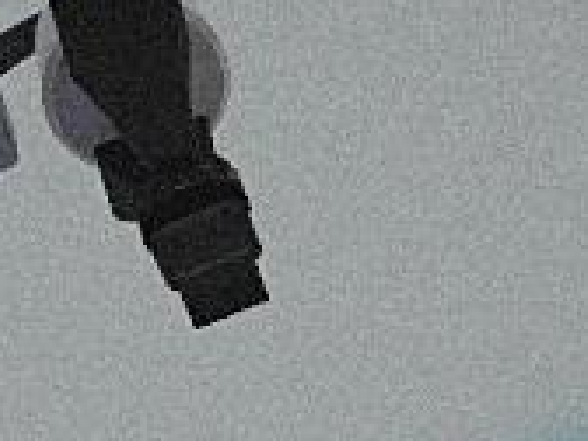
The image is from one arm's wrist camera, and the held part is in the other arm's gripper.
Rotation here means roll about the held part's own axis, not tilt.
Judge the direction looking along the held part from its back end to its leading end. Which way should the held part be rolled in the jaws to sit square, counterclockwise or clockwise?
Counterclockwise
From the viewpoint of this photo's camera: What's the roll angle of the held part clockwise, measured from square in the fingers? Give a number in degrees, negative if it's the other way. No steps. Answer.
-7.3
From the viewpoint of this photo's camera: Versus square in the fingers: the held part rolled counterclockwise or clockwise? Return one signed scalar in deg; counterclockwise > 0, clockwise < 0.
7.3
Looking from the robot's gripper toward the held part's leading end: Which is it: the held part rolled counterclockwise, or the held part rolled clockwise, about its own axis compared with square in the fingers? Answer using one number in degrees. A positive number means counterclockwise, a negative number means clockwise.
-7.3
